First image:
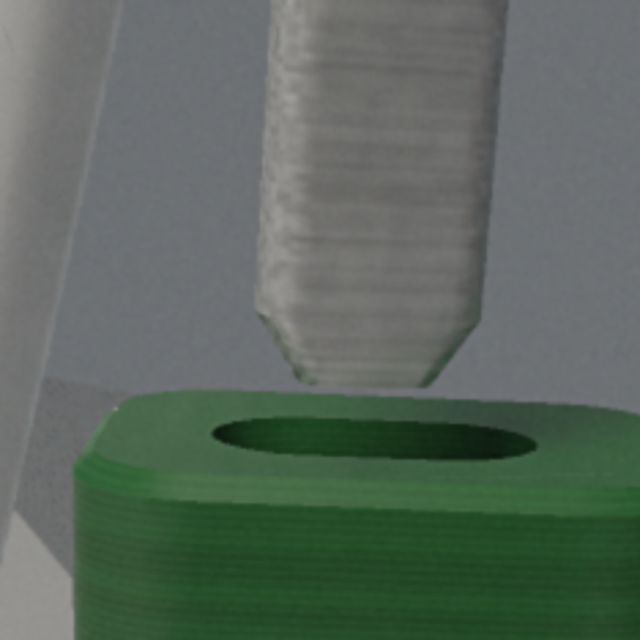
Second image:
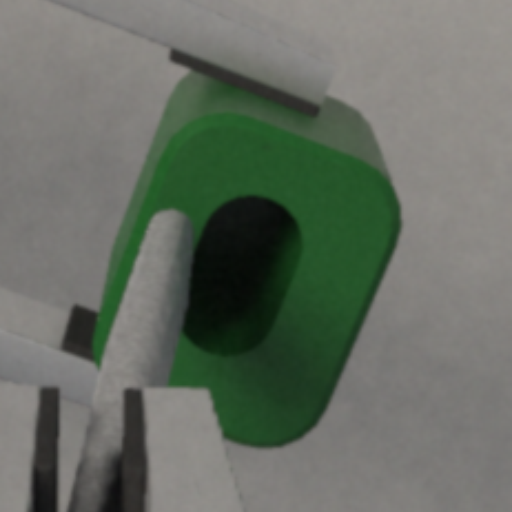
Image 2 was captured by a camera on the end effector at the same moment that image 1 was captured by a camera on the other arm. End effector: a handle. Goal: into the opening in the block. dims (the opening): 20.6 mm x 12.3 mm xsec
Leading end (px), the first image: (364, 381)
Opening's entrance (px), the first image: (375, 438)
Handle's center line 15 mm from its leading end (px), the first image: (382, 120)
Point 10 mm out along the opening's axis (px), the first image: (379, 277)
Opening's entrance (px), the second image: (238, 276)
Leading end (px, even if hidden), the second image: (171, 256)
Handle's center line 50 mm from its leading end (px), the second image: (127, 403)
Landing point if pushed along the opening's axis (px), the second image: (172, 246)
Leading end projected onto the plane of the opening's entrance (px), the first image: (362, 466)
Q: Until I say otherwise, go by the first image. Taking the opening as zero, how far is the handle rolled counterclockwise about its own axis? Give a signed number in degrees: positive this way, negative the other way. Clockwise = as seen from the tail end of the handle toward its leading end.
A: 16
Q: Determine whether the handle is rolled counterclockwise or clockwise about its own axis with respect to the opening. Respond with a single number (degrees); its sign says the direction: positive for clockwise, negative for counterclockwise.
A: -16
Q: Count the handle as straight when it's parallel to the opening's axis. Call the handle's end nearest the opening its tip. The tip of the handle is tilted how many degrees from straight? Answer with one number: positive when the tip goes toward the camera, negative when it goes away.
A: -3°
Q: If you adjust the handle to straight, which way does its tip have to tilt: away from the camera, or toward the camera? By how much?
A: Toward the camera, 3 degrees
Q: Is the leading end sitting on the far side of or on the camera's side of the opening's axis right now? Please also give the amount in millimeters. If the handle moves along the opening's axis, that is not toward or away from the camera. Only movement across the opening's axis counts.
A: Camera's side, 8.8 mm
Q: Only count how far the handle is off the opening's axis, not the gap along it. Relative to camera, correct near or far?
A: Far
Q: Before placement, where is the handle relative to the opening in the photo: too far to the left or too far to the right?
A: It's too far to the left.
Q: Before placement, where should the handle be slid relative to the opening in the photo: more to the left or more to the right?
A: It should be slid more to the right.
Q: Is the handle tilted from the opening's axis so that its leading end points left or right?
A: Left
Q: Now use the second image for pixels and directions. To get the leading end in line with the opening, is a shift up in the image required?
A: No
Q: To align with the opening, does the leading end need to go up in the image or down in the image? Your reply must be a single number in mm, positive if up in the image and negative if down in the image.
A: -3.8
